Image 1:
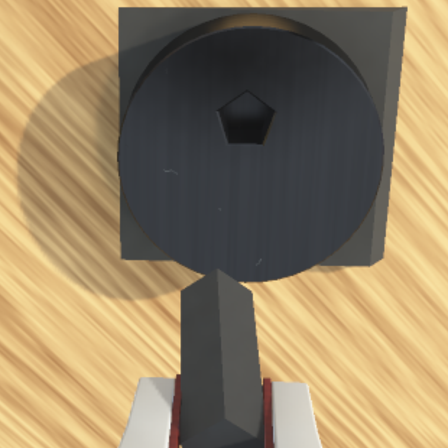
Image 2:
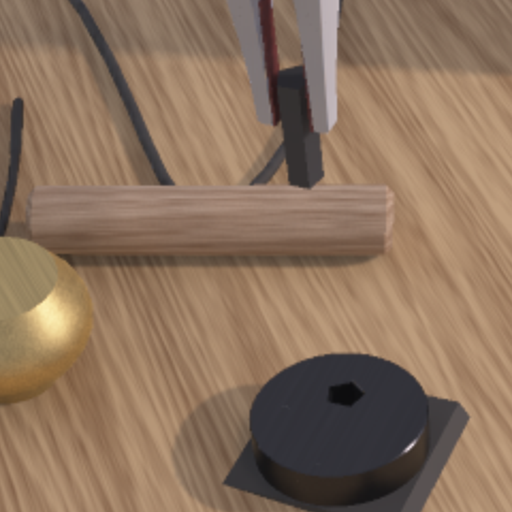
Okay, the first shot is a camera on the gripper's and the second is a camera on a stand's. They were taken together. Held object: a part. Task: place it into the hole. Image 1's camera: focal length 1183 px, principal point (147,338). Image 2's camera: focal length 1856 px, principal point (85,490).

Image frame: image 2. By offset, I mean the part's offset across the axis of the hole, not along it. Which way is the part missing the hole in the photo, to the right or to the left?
It's missing it to the left.
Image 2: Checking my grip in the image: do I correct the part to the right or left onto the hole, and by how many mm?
Right, 4.1 mm
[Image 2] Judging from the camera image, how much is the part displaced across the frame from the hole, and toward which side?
4.1 mm toward the left
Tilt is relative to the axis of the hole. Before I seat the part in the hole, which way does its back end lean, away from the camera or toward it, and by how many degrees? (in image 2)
Toward the camera, by 6 degrees.
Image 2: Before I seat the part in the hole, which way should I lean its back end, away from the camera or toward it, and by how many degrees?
Away from the camera, by 6 degrees.
